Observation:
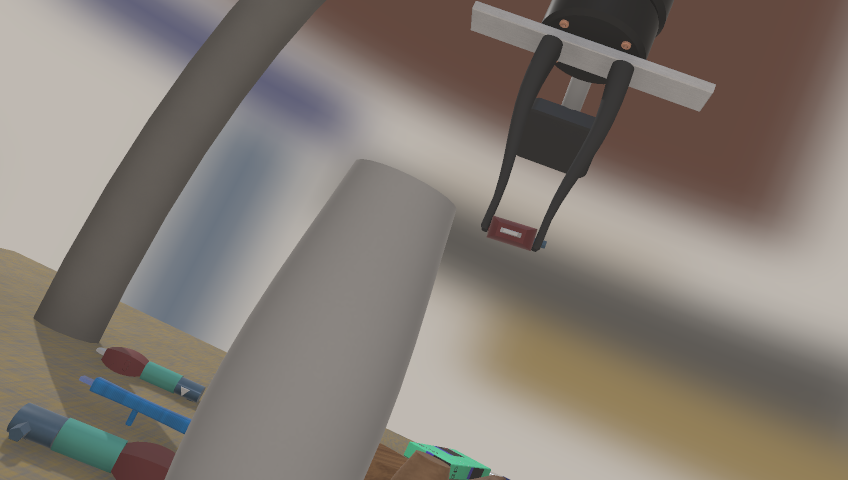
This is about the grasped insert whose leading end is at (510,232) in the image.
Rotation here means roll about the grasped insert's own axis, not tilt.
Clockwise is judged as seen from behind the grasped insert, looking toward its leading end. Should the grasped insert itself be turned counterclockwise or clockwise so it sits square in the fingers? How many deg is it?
Counterclockwise, 5°

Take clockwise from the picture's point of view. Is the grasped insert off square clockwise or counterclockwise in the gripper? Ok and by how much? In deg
Counterclockwise, 5°
